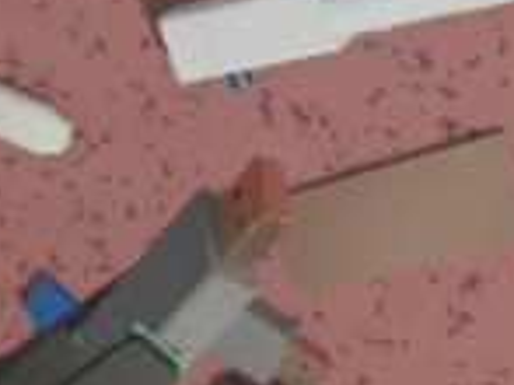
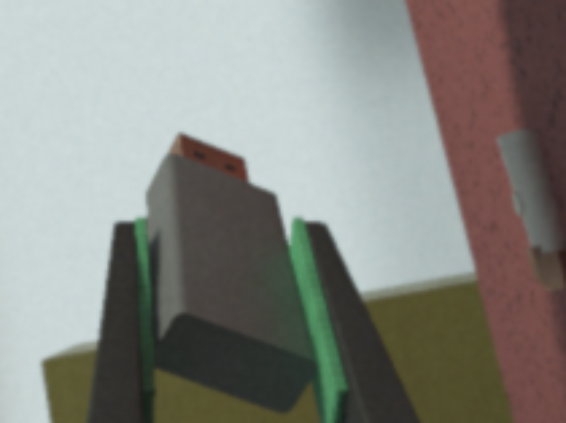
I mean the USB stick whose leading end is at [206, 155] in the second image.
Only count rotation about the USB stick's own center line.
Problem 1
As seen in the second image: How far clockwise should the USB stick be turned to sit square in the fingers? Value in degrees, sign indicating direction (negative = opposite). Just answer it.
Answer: -23
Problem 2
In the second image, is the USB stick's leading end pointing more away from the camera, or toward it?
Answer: away
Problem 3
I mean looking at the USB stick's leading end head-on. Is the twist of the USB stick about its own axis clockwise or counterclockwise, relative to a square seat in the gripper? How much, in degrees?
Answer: 23° counterclockwise
